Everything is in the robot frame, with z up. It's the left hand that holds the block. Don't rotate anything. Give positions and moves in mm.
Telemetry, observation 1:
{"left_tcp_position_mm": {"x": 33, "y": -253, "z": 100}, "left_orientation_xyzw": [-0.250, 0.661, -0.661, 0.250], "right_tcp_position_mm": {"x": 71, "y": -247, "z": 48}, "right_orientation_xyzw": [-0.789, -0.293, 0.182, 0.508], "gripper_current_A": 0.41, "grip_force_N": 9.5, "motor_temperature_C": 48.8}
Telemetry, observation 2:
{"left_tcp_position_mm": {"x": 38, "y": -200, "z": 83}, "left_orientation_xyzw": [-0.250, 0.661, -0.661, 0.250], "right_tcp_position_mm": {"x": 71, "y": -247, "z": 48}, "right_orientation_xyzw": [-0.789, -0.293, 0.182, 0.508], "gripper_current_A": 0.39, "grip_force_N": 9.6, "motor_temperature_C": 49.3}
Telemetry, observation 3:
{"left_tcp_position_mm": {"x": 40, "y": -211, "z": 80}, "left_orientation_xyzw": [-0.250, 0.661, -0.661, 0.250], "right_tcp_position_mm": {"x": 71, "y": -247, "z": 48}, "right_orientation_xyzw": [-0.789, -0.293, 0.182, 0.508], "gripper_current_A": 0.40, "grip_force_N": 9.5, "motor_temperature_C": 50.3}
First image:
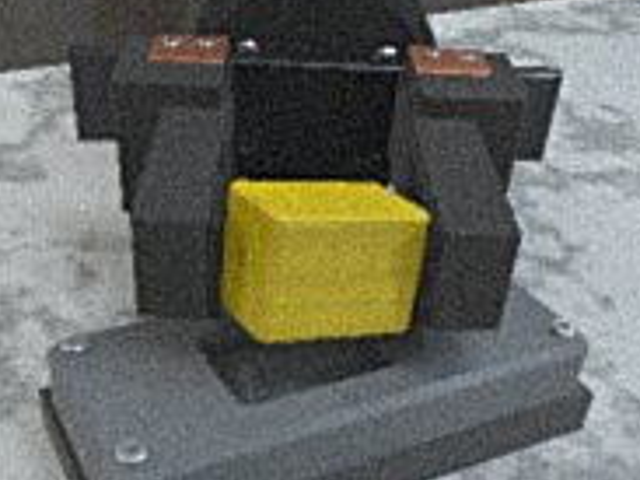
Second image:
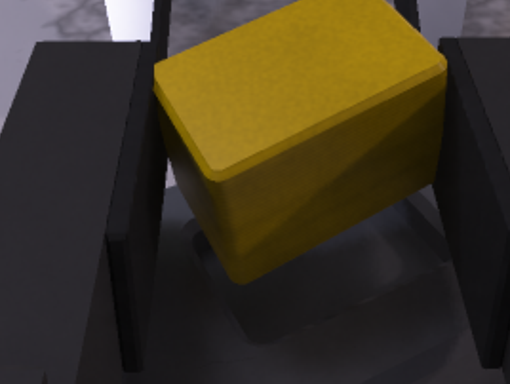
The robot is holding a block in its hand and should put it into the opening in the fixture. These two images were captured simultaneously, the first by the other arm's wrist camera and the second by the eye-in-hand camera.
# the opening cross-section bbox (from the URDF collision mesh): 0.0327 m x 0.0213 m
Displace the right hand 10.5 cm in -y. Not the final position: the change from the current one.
{"x": 0, "y": -105, "z": 0}
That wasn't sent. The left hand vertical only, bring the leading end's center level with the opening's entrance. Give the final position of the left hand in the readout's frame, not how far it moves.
{"x": 40, "y": -211, "z": 70}
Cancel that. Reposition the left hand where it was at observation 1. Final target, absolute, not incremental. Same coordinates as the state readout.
{"x": 33, "y": -253, "z": 100}
